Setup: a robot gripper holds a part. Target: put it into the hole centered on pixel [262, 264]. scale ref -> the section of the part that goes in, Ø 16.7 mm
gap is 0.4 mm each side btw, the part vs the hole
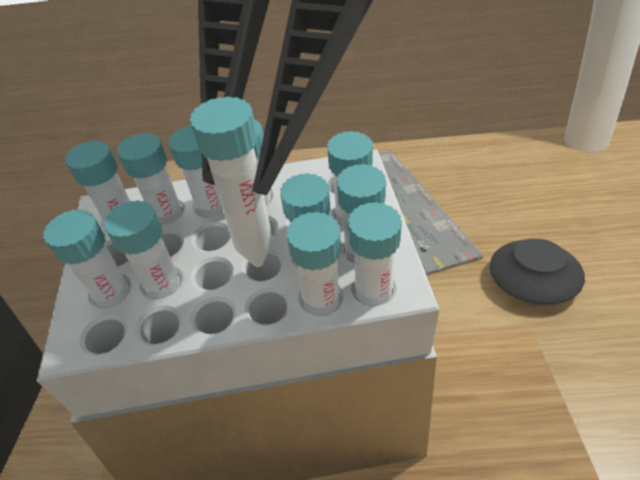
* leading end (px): (258, 263)
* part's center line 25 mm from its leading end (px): (248, 225)
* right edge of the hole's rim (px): (280, 260)
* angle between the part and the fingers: 53.3°
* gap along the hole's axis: 13 mm
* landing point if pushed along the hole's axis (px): (262, 280)
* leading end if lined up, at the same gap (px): (258, 247)
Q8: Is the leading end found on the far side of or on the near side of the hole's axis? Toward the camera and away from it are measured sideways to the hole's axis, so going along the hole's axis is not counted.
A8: near side
